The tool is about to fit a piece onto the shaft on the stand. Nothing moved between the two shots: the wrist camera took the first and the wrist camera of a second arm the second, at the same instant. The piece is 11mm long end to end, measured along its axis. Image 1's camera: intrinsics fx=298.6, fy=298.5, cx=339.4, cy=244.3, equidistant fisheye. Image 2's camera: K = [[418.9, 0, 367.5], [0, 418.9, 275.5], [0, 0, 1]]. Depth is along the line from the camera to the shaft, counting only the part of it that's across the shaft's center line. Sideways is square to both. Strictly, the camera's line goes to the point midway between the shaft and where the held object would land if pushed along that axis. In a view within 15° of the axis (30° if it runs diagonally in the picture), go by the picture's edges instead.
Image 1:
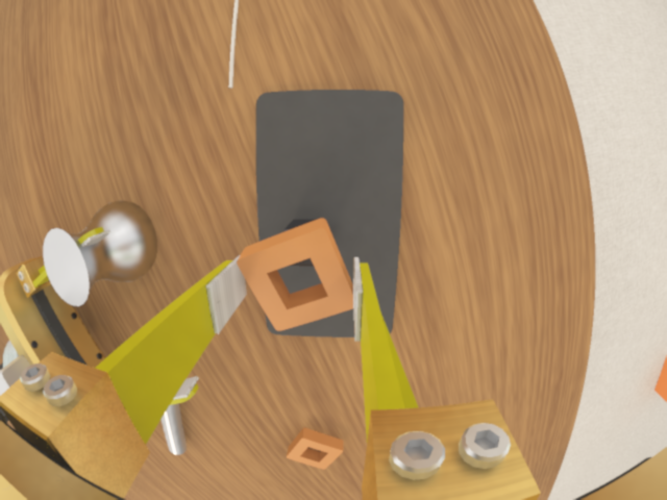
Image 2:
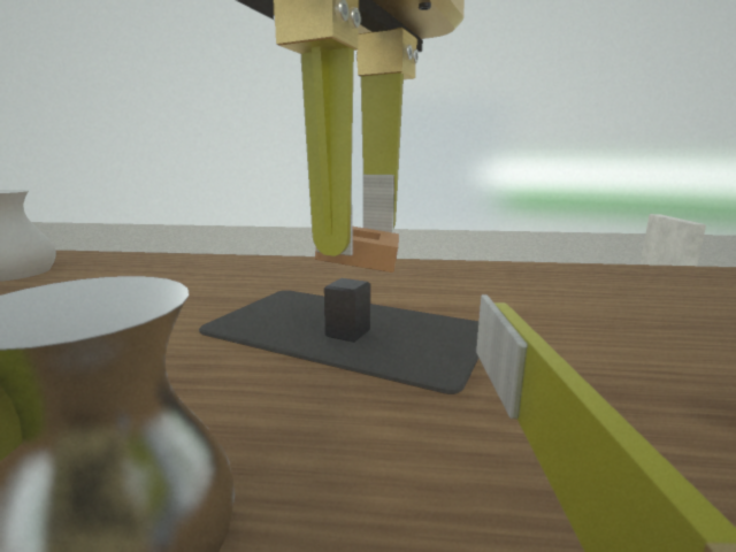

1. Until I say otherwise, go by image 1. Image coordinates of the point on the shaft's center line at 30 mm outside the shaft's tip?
[289, 275]
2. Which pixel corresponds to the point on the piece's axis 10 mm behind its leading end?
[297, 284]
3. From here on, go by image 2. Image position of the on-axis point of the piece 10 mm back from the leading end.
[361, 235]
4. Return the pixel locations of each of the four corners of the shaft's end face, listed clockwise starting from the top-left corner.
[327, 285], [341, 277], [367, 281], [354, 289]
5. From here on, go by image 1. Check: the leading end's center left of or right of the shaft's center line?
right
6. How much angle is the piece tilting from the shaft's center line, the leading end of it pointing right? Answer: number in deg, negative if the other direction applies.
-6
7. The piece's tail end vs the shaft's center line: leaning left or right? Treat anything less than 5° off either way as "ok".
right
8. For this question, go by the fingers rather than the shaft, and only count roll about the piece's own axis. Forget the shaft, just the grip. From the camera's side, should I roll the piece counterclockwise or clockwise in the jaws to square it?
clockwise
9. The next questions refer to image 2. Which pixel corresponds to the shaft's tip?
[347, 283]
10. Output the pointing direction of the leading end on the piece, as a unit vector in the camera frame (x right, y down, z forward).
[-0.15, 0.95, 0.27]
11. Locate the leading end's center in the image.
[357, 257]
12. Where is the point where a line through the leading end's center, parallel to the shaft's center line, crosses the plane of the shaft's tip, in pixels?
[357, 284]
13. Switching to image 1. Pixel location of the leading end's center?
[300, 270]
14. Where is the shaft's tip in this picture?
[302, 248]
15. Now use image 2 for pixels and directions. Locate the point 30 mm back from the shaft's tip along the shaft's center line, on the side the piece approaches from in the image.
[347, 217]
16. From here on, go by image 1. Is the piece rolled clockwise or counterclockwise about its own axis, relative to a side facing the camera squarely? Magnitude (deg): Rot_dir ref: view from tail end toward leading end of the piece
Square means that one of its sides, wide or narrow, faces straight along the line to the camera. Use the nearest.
counterclockwise, 33°
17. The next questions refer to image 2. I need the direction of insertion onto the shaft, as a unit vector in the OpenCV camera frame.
[0.00, 0.96, 0.27]
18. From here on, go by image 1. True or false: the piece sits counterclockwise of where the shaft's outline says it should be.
True.
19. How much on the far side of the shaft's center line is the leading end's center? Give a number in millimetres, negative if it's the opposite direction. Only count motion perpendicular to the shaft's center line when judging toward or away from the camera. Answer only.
4.1
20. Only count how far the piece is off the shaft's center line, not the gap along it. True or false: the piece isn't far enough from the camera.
False
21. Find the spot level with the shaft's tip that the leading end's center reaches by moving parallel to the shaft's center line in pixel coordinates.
[304, 260]
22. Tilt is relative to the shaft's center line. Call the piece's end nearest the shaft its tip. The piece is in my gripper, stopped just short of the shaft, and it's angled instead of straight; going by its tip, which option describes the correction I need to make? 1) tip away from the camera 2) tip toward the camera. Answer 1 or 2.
1
